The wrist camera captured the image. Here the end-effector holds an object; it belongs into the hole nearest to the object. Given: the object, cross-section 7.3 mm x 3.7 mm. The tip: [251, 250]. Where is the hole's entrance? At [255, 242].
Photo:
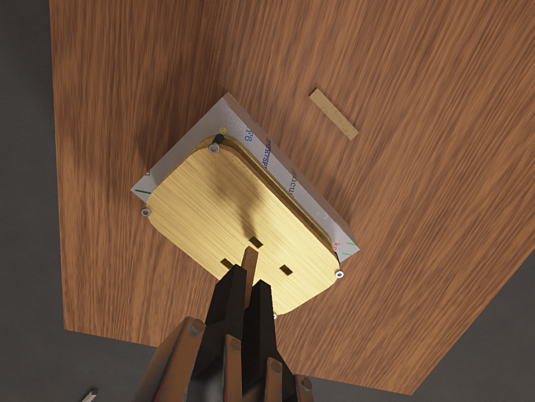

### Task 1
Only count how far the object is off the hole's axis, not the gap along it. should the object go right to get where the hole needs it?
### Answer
yes

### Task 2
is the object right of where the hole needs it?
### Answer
no

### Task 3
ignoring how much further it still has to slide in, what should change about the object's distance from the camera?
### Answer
make it closer

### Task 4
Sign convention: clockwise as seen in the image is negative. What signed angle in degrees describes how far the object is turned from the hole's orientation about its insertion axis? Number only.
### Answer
9

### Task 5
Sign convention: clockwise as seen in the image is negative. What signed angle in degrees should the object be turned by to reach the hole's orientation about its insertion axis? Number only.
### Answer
-9

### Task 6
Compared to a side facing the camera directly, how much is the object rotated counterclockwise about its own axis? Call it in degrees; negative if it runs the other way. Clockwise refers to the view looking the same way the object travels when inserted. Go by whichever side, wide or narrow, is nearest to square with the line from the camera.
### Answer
-28
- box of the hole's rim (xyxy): [248, 236, 262, 248]
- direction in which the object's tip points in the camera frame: [0.09, -0.45, 0.89]
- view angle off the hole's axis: 35°
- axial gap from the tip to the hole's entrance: 5.8 mm
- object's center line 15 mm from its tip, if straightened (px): [250, 267]
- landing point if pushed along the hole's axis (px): [252, 244]
